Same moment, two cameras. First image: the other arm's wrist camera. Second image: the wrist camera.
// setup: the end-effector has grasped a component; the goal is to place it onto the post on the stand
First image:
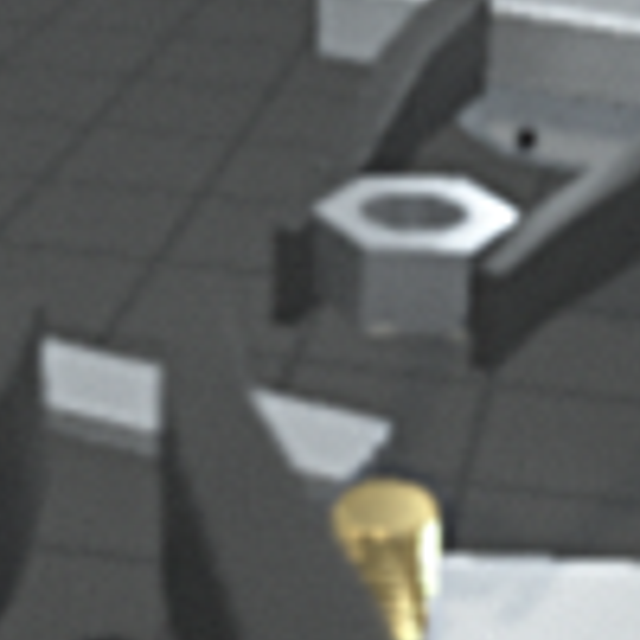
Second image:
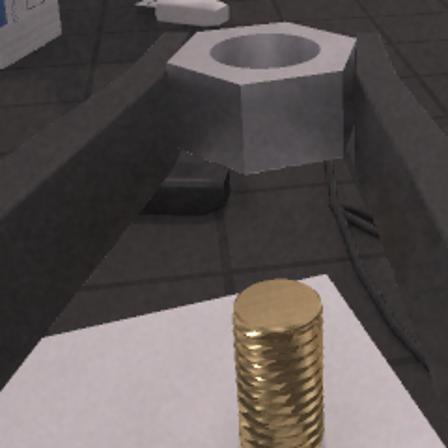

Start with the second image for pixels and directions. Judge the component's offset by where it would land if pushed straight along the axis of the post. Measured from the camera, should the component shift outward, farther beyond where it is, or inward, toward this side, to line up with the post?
Outward
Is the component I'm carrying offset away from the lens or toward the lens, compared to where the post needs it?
It's offset toward the lens.
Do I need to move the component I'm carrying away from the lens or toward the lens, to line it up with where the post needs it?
I need to move it away from the lens.
